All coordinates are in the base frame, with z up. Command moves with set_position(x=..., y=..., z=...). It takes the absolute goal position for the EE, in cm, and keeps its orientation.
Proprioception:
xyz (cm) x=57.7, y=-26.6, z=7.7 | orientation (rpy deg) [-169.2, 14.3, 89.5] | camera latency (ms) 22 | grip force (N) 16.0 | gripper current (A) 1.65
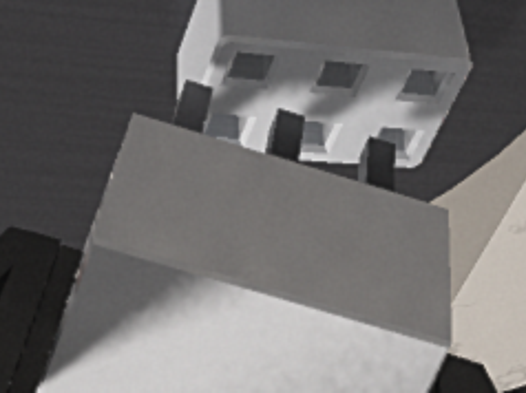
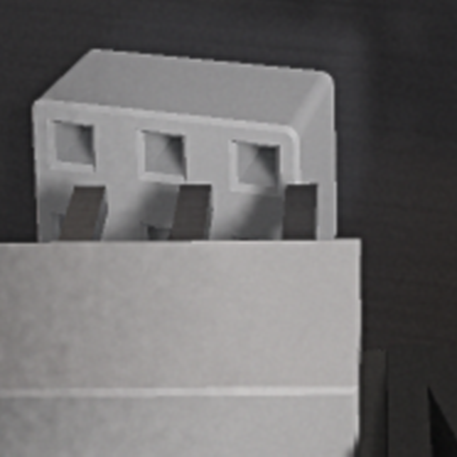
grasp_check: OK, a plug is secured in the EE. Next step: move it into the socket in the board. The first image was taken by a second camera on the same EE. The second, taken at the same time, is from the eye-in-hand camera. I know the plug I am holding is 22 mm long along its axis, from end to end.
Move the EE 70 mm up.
set_position(x=57.7, y=-26.6, z=14.7)
